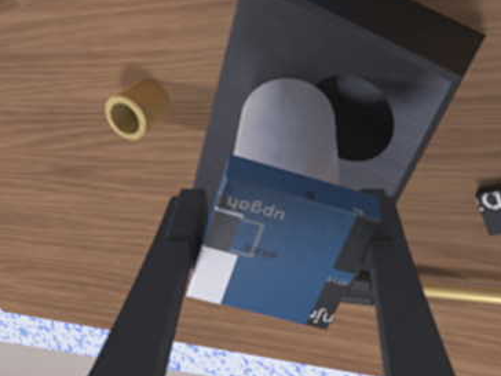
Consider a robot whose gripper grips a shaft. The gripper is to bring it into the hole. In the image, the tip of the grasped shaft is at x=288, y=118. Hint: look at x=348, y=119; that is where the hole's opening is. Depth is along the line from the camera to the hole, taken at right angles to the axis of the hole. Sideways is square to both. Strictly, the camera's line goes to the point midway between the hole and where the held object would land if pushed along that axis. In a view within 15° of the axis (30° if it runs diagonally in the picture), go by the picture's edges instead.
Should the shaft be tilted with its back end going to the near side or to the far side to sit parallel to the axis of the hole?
Far side

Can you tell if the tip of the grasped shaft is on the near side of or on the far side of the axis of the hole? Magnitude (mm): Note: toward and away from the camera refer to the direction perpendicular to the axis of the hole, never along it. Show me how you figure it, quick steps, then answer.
Leading end at x=288, y=118, hole at x=348, y=119
Gap along the axis ≈ 4.9 mm
Pushed straight in, it lands at x=294, y=112
Its miss has a component of 30.7 px to the far side
Scale that way ≈ 2.74 px/mm
Offset = 30.7 / 2.74 = 11.2 mm
=> Far side, 11.2 mm
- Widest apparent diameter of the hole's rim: 95 px
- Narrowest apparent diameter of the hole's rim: 80 px
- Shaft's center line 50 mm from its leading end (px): x=282, y=215
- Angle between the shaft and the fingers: 0°
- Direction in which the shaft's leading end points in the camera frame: [0.00, -0.53, 0.85]
